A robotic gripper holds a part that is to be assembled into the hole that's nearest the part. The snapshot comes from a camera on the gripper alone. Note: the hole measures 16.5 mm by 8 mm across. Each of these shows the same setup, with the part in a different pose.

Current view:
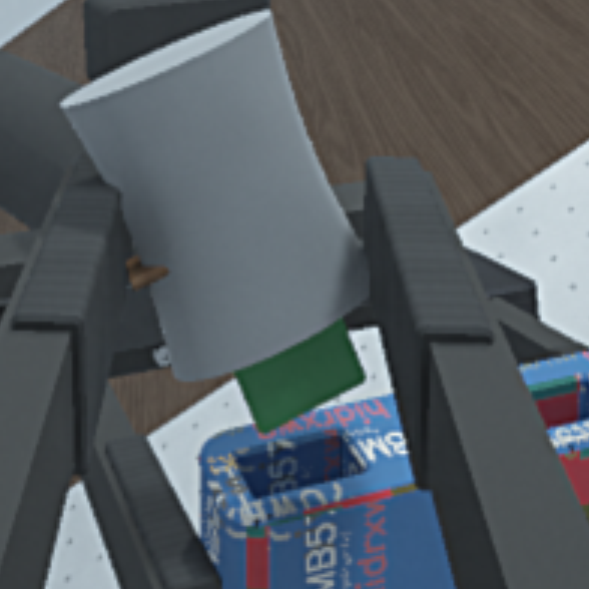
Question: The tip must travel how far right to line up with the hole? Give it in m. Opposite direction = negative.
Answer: -0.0010
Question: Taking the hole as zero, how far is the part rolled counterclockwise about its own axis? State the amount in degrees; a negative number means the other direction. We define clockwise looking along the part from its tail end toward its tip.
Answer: -6.5
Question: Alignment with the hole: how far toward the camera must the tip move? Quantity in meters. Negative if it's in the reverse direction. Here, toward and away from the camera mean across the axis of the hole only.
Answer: -0.0023
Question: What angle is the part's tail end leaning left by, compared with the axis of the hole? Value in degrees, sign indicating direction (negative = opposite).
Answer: 21.9
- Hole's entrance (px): [299, 461]
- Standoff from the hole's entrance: 0.0114 m

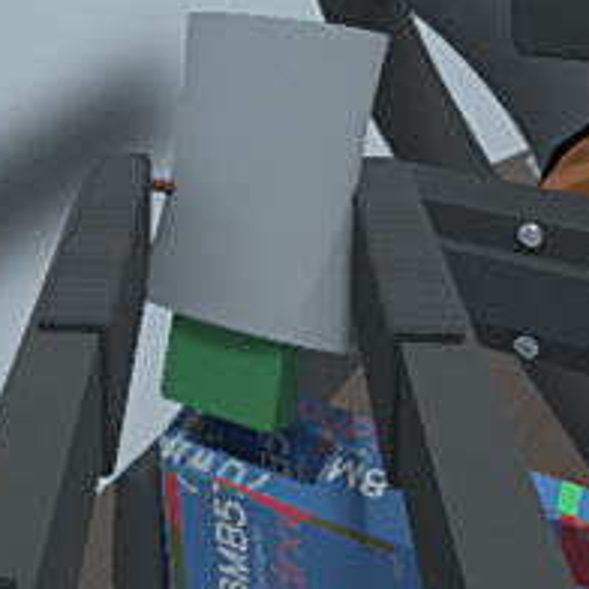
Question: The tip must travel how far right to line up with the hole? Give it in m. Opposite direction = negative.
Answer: 0.0047
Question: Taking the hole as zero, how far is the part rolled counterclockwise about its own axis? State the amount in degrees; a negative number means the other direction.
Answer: 0.4
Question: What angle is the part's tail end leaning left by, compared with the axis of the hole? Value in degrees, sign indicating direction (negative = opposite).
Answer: -13.1
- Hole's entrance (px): [264, 438]
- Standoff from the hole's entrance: 0.0040 m

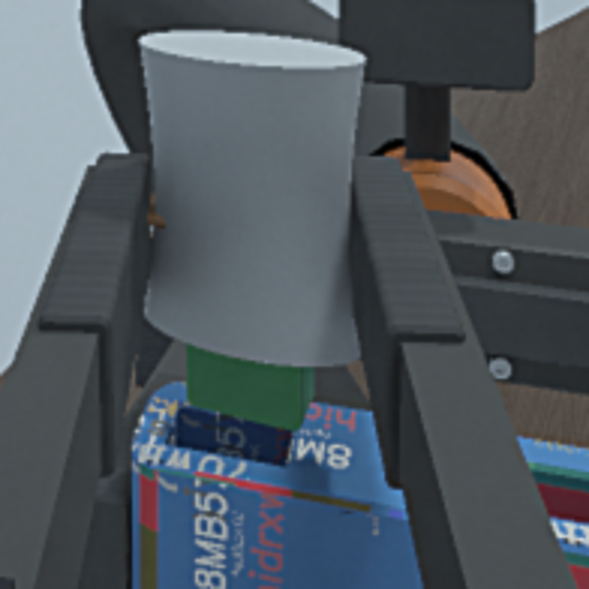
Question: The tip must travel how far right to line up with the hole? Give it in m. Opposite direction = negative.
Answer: -0.0027
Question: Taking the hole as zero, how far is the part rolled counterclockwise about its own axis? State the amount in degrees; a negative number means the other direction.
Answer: -6.8
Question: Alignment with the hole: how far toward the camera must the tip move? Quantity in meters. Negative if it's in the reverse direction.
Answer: -0.0002
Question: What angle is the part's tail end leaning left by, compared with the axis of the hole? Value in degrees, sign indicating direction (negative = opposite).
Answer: 1.0
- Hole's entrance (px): [230, 432]
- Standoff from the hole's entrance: 0.0046 m

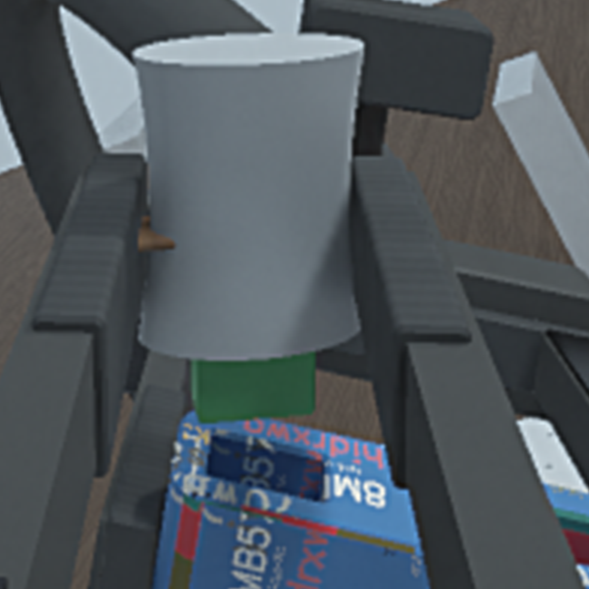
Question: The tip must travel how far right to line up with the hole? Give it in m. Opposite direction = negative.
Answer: 0.0035
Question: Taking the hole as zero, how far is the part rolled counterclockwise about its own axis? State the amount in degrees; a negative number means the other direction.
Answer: 13.8
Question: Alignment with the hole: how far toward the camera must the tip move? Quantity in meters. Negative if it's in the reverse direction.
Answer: -0.0021
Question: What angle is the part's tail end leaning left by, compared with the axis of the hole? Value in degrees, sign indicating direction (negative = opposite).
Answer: 9.5
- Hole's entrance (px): [267, 464]
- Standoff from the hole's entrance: 0.0099 m
